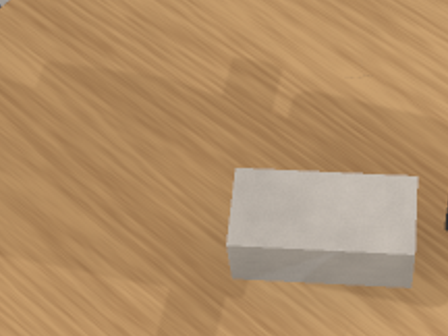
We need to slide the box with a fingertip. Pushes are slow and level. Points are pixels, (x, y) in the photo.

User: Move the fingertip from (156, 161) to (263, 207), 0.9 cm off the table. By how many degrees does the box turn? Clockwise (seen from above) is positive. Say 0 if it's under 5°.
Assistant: 0

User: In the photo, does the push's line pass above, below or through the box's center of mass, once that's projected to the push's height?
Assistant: Through it
